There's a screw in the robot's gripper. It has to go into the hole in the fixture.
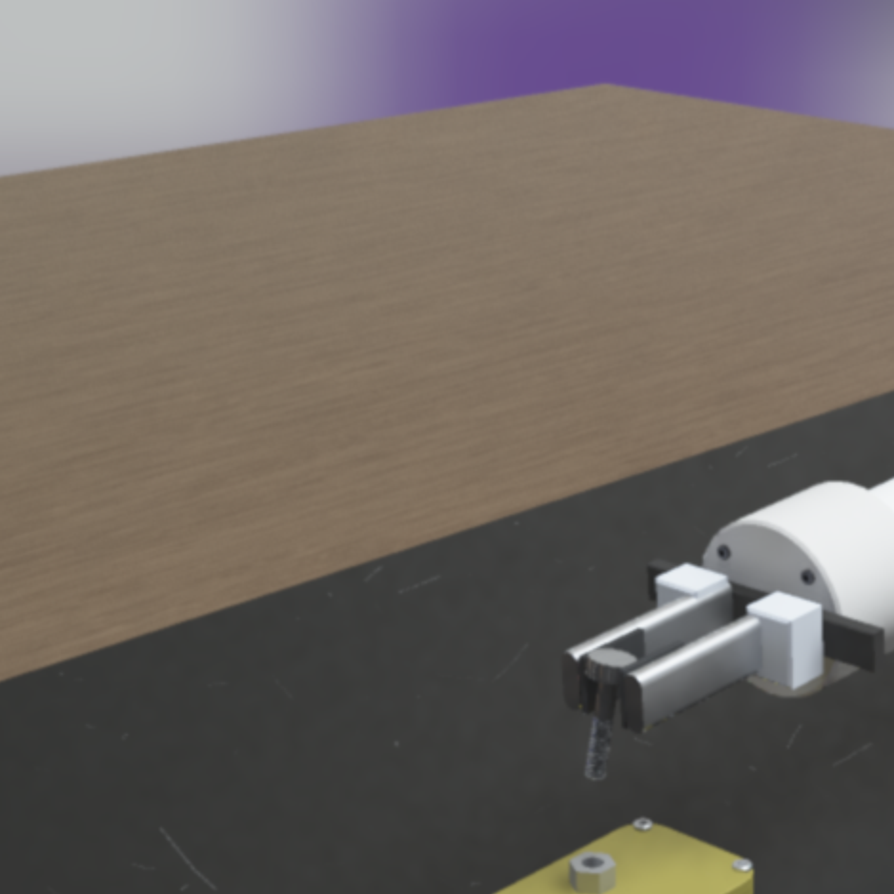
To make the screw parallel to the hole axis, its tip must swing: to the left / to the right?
right
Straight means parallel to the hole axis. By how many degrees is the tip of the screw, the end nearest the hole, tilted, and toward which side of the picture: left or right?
8° to the left
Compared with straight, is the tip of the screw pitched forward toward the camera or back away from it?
The tip is pitched forward toward the camera.
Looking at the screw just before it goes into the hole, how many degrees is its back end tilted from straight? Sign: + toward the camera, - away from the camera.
-3°
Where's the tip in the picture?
(594, 775)
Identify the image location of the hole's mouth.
(592, 862)
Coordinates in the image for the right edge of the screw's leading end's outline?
(604, 777)
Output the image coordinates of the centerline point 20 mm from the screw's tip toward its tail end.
(604, 712)
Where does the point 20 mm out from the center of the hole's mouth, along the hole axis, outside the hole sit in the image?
(592, 801)
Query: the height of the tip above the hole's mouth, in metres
0.0282 m
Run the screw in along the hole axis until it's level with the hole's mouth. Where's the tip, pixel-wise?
(595, 861)
